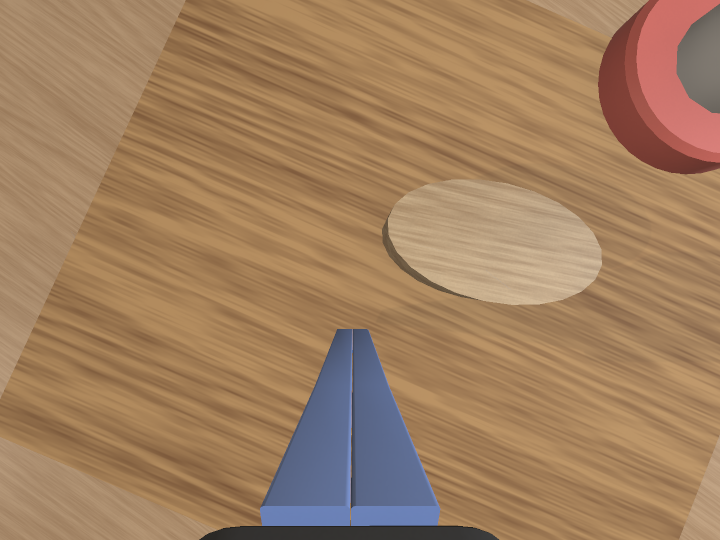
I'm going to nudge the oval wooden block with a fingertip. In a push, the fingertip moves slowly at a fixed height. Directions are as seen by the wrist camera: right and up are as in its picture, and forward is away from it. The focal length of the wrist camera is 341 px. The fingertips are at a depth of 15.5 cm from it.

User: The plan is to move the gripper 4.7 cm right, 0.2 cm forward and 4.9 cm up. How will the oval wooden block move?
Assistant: It slides, and turns clockwise by about 20° (seen from above).
